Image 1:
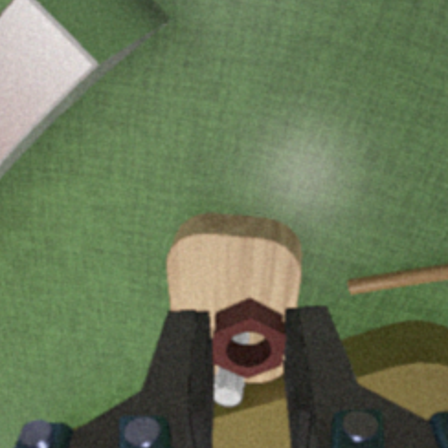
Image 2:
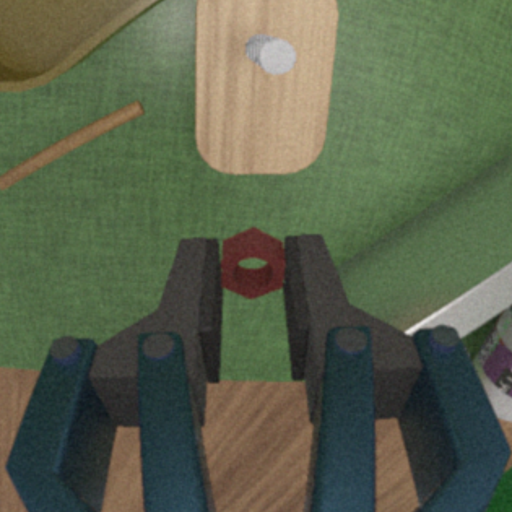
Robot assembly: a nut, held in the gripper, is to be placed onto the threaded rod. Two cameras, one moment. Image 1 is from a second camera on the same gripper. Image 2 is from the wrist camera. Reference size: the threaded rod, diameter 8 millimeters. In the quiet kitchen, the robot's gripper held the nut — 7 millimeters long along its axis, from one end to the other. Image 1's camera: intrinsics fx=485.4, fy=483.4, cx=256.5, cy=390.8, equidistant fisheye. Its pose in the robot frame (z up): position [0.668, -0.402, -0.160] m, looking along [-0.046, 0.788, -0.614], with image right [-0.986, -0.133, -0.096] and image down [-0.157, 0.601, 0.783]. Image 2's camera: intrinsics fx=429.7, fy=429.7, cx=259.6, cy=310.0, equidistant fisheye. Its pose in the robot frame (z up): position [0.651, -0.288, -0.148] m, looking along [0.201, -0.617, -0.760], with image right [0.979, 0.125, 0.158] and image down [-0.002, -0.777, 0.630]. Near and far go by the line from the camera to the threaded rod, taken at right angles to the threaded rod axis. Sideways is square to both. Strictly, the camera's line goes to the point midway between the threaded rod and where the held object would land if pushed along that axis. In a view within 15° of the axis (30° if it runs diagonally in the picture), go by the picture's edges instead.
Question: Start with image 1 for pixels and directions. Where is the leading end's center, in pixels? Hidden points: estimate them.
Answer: (247, 327)
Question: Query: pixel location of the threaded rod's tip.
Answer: (226, 397)
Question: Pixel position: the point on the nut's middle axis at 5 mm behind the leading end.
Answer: (248, 344)
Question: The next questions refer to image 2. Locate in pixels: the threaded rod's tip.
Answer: (278, 57)
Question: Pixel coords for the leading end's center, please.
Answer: (252, 253)
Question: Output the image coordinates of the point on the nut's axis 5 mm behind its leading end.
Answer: (252, 268)
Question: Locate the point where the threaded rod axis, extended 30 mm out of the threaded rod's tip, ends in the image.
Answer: (319, 78)
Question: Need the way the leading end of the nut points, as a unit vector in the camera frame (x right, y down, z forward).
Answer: [-0.03, -0.72, 0.70]
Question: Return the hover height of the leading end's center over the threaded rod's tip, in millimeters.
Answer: 13.0 mm
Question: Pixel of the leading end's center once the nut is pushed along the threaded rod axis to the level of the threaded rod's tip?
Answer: (244, 225)
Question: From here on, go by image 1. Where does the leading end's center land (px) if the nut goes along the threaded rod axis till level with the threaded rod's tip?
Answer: (254, 285)
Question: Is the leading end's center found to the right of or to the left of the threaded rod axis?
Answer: Right
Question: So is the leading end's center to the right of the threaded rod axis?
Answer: Yes
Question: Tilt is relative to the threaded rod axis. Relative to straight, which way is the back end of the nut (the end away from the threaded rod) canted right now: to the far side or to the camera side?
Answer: Camera side
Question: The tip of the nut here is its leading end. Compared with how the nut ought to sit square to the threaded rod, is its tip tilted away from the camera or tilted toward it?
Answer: Away from the camera
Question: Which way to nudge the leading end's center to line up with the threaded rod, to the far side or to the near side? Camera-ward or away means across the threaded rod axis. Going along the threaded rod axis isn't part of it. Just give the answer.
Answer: Far side
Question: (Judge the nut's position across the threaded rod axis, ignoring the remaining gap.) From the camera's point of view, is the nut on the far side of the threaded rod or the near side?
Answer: The near side
